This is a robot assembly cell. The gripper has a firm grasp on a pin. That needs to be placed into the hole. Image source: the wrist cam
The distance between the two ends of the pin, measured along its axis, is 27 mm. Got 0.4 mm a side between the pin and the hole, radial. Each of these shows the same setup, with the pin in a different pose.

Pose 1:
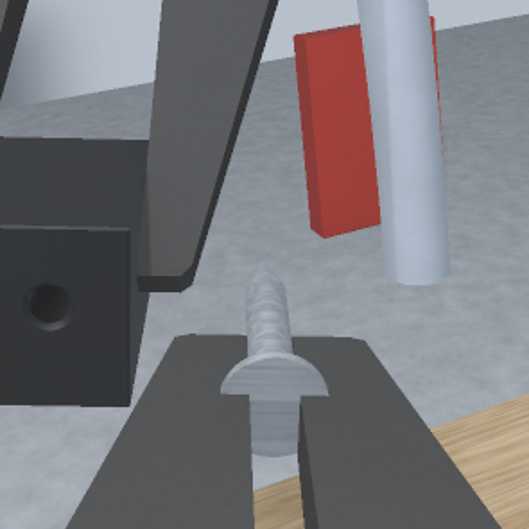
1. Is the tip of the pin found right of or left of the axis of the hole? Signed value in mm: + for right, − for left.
+23.9

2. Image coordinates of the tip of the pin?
(263, 265)

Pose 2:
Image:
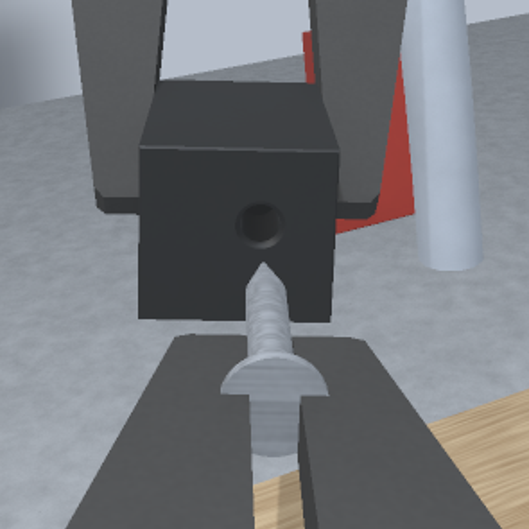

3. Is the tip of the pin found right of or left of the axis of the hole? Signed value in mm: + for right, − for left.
0.0

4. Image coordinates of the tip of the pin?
(263, 265)

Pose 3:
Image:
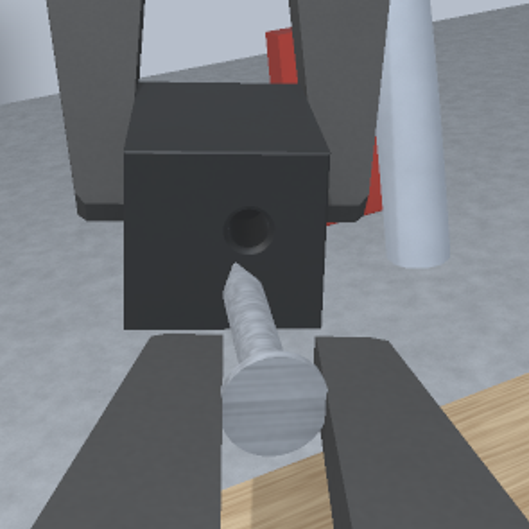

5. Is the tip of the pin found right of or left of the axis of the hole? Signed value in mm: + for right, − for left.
-2.1

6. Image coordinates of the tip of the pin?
(235, 265)
